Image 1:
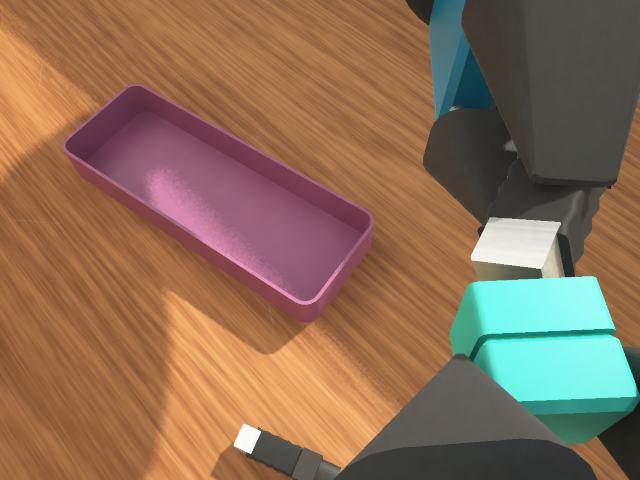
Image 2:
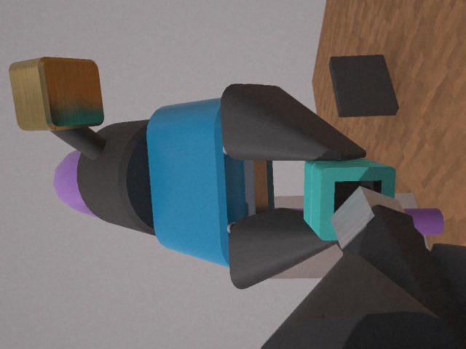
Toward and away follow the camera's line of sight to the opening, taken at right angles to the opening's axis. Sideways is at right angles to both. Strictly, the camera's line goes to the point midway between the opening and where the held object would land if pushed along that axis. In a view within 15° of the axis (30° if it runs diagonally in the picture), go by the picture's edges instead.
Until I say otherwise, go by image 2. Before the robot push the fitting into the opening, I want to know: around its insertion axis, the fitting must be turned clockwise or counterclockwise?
Counterclockwise
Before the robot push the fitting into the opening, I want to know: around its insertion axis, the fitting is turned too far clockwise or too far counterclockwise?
Too far clockwise
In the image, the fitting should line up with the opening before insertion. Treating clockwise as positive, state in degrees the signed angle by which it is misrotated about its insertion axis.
+25°
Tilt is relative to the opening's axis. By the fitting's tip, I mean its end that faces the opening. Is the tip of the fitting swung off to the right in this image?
No.
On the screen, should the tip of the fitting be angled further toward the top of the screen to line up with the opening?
No
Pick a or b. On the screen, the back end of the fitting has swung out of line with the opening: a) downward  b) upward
a
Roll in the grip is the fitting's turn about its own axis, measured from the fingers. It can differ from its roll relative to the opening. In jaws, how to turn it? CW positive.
-29°
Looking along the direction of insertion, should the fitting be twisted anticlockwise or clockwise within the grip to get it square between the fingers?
anticlockwise
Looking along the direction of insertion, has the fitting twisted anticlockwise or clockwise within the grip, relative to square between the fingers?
clockwise
